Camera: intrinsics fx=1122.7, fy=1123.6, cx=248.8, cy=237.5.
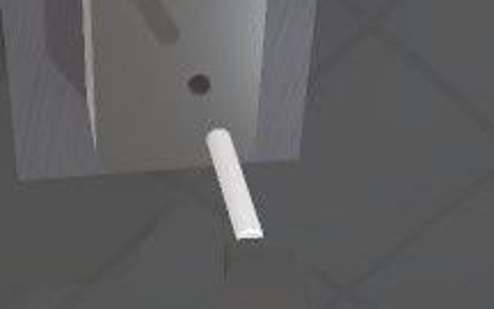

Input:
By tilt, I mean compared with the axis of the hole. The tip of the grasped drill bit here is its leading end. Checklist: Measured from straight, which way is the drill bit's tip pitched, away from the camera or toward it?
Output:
The tip is pitched 4.7° away from the camera.

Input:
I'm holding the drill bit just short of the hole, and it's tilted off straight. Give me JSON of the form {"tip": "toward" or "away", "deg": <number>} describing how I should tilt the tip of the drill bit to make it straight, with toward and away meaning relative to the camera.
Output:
{"tip": "toward", "deg": 4.7}
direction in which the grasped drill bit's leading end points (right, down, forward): [-0.19, -0.60, 0.78]
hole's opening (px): [199, 85]
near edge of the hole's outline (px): [196, 75]
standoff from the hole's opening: 12.8 mm
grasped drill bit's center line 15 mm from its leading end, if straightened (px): [239, 208]
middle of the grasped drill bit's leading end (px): [218, 137]
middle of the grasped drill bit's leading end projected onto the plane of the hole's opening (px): [202, 84]
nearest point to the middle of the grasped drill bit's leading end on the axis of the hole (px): [214, 138]
